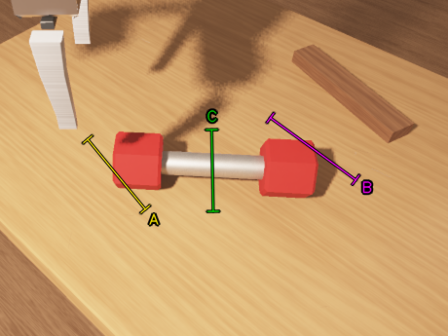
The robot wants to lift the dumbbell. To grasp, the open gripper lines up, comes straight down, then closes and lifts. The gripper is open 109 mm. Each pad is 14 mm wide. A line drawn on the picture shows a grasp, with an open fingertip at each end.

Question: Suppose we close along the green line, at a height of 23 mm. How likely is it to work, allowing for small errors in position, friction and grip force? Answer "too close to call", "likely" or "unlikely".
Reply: likely
